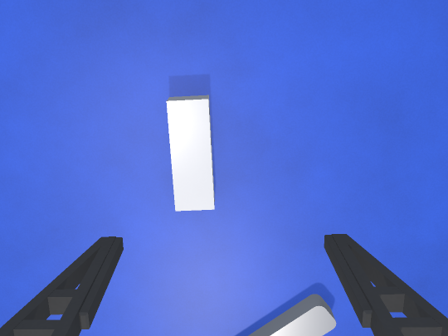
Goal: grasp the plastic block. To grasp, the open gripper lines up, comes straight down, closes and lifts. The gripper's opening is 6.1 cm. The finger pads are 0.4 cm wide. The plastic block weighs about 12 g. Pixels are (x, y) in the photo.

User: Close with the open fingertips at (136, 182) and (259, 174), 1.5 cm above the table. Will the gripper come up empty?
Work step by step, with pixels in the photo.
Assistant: Way in: clear.
Between the pads: nothing. They close 0.3 cm short of it.
Answer: Yes
